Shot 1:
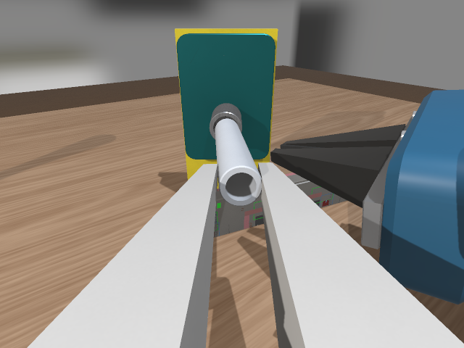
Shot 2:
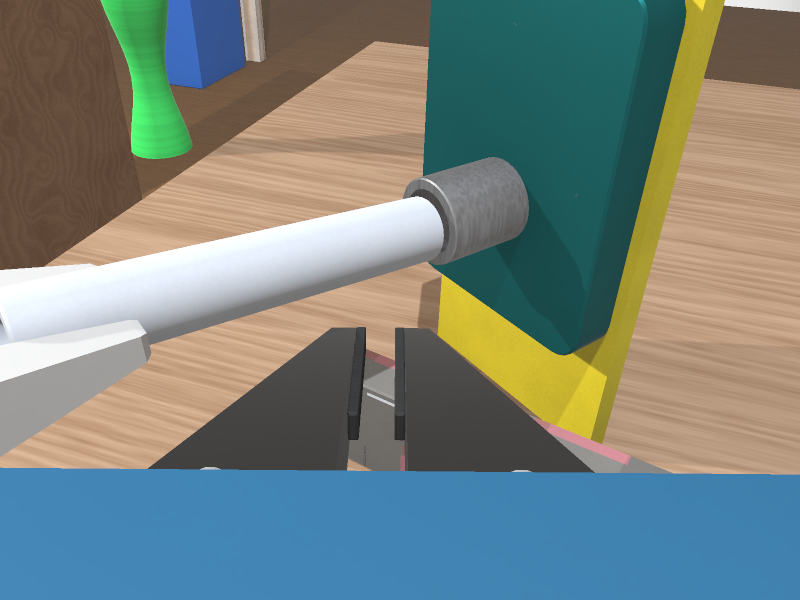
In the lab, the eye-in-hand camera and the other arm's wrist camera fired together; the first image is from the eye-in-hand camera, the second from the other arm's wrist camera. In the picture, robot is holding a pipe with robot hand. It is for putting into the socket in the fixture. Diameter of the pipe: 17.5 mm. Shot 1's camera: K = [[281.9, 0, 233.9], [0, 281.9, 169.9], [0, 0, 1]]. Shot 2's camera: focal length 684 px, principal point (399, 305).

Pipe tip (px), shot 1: (226, 130)
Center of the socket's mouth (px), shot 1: (225, 128)
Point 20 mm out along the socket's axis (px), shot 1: (224, 138)
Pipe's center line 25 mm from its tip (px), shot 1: (229, 139)
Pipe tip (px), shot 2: (420, 229)
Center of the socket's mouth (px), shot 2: (427, 222)
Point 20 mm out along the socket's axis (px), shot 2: (366, 242)
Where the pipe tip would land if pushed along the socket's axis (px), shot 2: (429, 226)
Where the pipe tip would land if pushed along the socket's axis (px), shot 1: (227, 129)
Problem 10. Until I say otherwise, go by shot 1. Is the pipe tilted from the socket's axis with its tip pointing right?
No
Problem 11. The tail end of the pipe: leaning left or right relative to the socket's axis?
Right
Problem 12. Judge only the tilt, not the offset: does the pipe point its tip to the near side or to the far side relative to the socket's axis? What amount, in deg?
7° to the far side
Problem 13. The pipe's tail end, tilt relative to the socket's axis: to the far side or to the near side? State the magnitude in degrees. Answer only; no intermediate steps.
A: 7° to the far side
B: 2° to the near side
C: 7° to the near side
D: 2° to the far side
C
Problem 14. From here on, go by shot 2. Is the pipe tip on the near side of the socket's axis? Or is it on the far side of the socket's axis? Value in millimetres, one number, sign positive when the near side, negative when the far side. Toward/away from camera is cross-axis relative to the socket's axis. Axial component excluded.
0.4
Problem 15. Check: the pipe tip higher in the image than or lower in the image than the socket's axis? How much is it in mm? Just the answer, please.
1.1 mm lower
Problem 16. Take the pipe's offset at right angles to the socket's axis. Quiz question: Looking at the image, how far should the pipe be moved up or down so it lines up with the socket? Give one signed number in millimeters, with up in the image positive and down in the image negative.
+1.1 mm
